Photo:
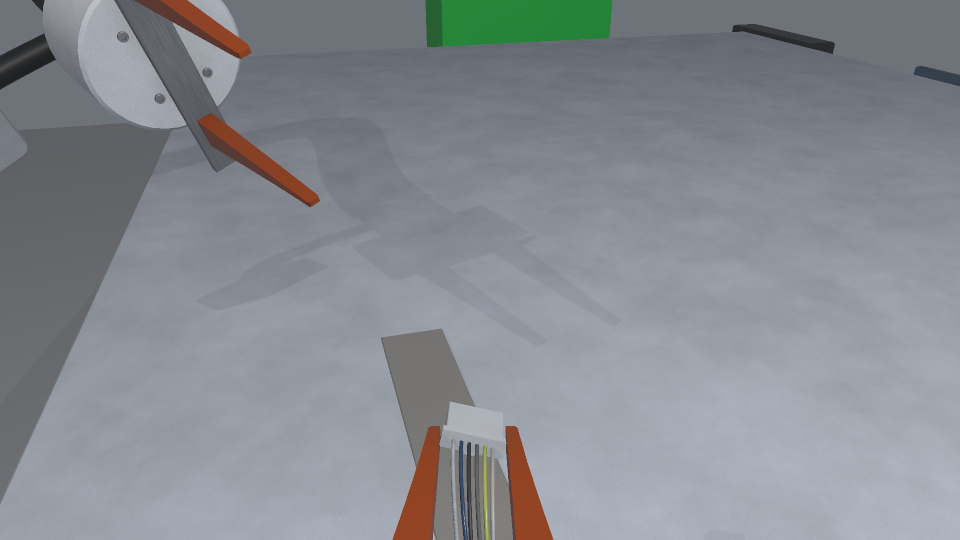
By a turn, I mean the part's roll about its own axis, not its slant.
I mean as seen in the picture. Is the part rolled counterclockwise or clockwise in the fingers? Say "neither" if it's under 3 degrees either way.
clockwise

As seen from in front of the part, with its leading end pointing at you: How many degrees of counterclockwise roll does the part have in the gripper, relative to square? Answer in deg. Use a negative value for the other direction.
13

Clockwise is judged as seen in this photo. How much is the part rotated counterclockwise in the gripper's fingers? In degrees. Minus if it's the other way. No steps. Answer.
-13
